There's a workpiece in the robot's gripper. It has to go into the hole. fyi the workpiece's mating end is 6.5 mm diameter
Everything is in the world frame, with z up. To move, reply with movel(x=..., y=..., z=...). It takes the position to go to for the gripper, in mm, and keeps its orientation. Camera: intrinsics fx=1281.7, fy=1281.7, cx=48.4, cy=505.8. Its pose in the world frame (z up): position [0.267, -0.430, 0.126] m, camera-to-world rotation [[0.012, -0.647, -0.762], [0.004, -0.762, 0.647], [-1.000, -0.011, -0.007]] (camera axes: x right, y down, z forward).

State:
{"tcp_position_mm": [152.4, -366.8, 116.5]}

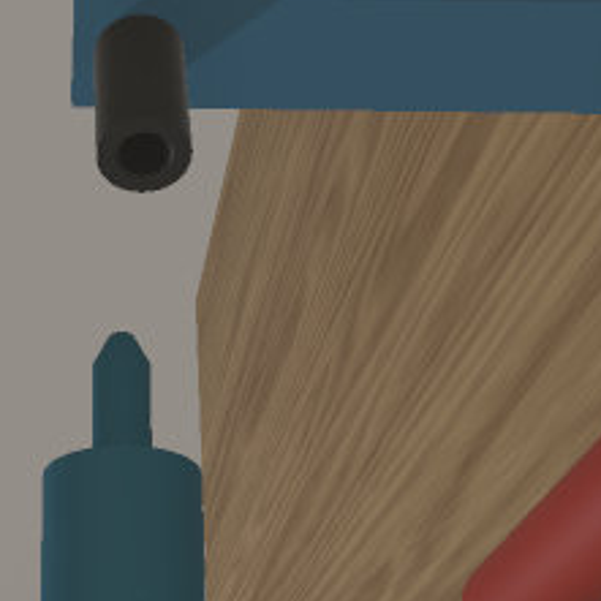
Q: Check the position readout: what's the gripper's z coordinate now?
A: 116.5 mm

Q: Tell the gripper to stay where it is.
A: movel(x=152.4, y=-366.8, z=116.5)

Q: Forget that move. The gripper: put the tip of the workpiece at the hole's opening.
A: movel(x=155.7, y=-336.7, z=112.8)
